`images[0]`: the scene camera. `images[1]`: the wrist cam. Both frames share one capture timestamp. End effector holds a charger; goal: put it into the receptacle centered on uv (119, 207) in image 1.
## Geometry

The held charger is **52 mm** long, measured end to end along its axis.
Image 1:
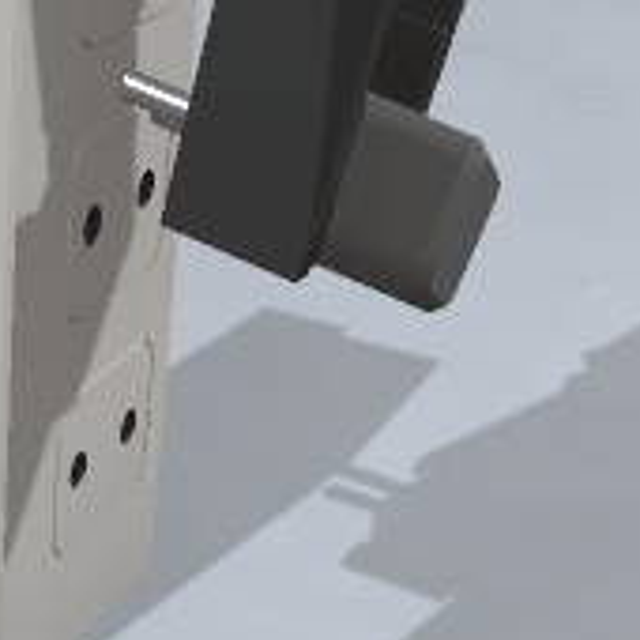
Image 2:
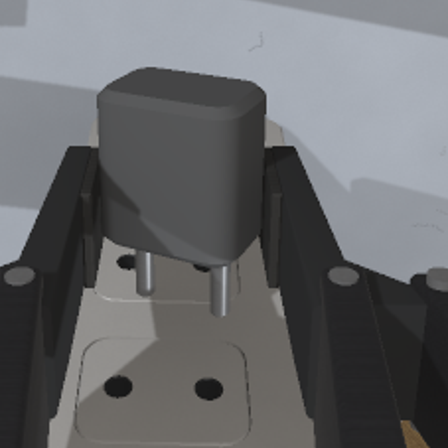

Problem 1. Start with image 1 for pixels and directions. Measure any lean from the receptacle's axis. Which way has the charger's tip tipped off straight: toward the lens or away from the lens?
Toward the lens, by 5°.

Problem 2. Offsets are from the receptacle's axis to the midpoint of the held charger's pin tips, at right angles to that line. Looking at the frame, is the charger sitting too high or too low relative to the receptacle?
Too high

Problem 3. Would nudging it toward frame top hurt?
Yes

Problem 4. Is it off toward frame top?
Yes

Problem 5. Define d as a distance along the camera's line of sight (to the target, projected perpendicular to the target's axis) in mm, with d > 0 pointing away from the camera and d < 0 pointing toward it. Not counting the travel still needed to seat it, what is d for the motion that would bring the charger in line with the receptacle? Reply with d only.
9.7

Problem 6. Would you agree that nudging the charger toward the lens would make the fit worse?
Yes

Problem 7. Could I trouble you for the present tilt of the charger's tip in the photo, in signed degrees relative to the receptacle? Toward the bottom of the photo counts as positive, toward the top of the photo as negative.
-9°

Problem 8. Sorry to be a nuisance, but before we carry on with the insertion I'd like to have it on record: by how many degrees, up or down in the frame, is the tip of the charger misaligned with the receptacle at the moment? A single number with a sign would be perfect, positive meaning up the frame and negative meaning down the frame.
+9°
